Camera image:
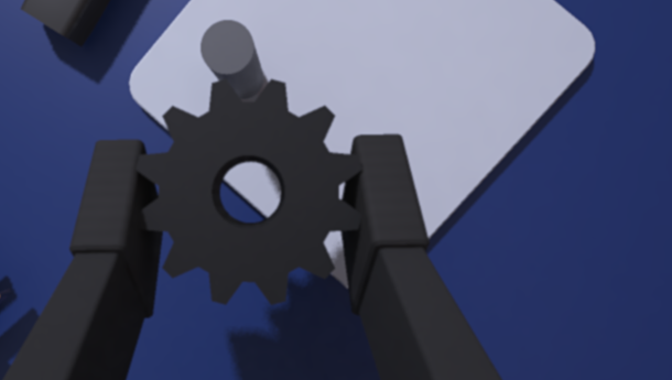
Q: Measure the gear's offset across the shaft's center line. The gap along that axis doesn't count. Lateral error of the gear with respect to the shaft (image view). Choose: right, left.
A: Right

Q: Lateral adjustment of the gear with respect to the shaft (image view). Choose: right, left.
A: Left

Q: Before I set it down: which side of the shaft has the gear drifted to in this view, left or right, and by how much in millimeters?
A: Right, 5.5 millimeters

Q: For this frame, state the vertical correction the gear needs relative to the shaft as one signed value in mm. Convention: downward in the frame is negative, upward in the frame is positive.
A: +31.3 mm

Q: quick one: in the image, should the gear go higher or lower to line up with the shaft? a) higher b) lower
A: a

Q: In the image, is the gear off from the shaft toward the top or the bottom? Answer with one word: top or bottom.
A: bottom

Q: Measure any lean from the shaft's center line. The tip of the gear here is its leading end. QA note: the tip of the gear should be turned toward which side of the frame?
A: Right

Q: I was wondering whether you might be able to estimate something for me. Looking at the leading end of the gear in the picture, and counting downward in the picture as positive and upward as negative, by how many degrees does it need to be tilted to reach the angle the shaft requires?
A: -2°
